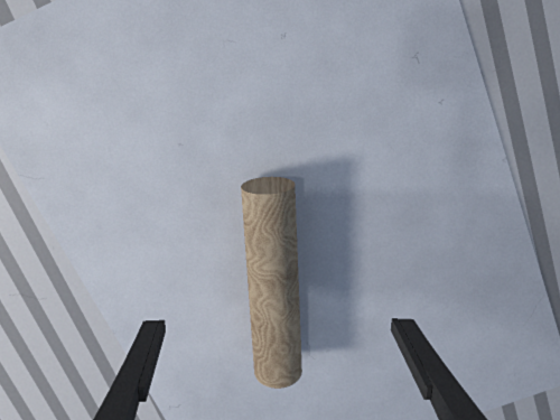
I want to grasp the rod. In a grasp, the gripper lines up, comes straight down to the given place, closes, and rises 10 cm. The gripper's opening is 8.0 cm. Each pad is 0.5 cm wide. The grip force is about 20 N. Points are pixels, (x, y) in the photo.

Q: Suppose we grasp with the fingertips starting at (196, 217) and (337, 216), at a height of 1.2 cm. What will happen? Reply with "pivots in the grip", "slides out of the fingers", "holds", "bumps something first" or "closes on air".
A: holds
